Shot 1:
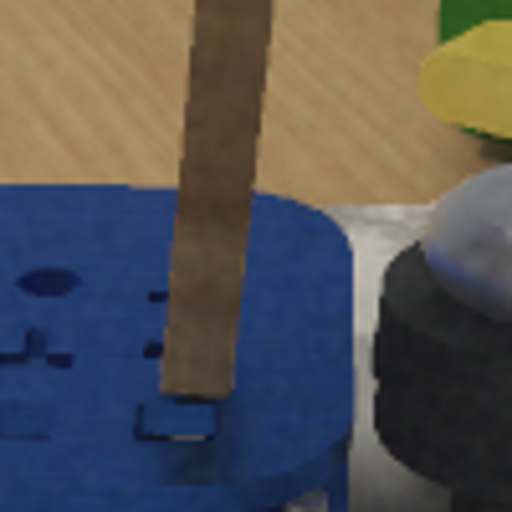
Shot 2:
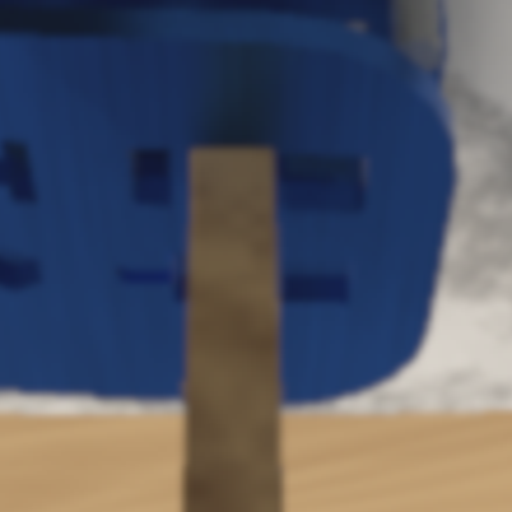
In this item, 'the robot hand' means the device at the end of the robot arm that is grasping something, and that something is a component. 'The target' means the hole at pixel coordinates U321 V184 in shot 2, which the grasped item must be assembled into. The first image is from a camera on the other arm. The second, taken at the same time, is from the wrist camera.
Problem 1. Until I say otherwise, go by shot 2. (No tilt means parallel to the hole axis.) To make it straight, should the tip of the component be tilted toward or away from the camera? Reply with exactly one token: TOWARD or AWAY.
TOWARD
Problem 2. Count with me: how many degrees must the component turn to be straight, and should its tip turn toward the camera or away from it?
5 degrees, toward the camera.
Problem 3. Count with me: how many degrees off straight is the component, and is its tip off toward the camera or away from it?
5 degrees, away from the camera.
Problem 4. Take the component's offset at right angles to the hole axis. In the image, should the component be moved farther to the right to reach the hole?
Yes
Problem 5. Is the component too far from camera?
No
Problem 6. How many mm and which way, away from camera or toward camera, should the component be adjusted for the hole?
1.9 mm away from the camera.
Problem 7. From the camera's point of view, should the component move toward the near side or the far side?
Toward the far side.
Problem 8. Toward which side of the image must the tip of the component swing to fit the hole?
Right
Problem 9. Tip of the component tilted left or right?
Left
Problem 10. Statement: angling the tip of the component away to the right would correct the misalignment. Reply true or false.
true
